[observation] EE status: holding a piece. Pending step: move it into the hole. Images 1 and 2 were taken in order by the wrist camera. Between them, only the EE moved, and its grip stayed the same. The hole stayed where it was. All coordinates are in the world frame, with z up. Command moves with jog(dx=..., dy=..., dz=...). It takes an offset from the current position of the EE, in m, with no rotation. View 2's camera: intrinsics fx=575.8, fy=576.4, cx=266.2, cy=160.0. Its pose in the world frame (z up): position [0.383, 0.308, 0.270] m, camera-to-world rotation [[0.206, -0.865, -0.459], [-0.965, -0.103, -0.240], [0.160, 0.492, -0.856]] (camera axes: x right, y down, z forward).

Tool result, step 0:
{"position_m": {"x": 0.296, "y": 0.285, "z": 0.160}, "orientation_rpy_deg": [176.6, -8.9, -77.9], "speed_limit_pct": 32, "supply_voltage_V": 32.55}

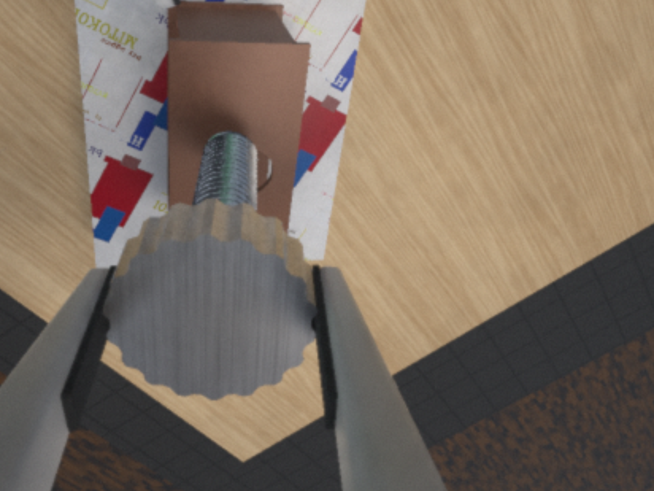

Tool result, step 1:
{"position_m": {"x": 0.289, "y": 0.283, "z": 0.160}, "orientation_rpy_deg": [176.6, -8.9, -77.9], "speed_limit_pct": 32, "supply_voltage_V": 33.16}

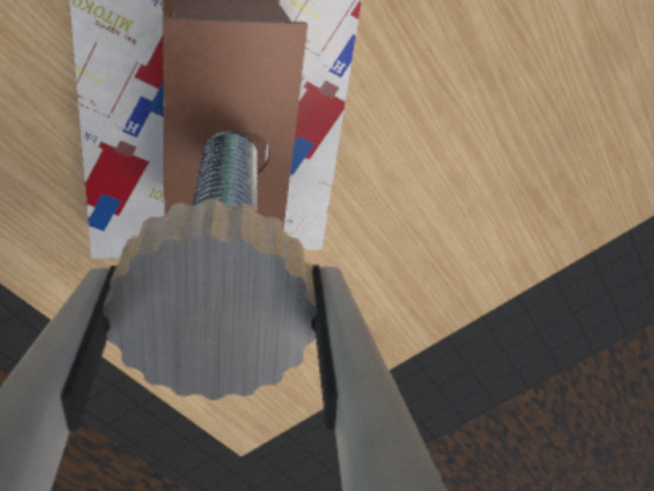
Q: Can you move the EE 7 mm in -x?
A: jog(dx=-0.007, dy=0.000, dz=0.000)

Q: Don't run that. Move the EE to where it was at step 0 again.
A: jog(dx=0.007, dy=0.002, dz=0.000)

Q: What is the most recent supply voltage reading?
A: 33.16 V
